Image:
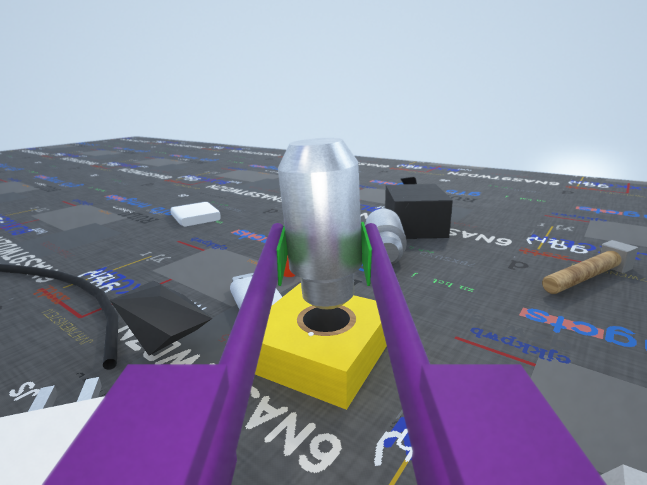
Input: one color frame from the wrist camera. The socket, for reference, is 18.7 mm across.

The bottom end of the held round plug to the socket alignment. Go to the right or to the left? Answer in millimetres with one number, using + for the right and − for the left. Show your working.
Bottom at (328, 299), socket at (326, 318)
Gap along the axis ≈ 16.5 mm
Pushed straight in, it lands at (329, 339)
Its miss has a component of 2.8 px to the right
Scale that way ≈ 2.62 px/mm
Offset = 2.8 / 2.62 = 1.1 mm
So: -1.1

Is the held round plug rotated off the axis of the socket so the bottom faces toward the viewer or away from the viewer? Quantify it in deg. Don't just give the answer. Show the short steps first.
If it were straight, the held round plug would be seen about 60° from end-on
It's seen about 60° from end-on
Its top leans 60 - 60 = 0°
So: 0 degrees

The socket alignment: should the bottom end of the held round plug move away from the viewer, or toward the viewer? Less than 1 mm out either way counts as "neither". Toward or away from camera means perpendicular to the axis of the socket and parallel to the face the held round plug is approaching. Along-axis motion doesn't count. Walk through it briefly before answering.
Bottom at (328, 299), socket at (326, 318)
Gap along the axis ≈ 16.5 mm
Pushed straight in, it lands at (329, 339)
Its miss has a component of 20.9 px toward the viewer
Scale that way ≈ 1.5 px/mm
Offset = 20.9 / 1.5 = 13.9 mm
So: Away

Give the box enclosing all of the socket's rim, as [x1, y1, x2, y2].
[303, 306, 349, 332]

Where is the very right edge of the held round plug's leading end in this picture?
(346, 298)

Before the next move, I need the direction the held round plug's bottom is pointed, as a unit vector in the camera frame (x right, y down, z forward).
[0.07, 0.93, 0.35]

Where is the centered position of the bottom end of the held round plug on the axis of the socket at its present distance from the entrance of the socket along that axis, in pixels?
(325, 281)
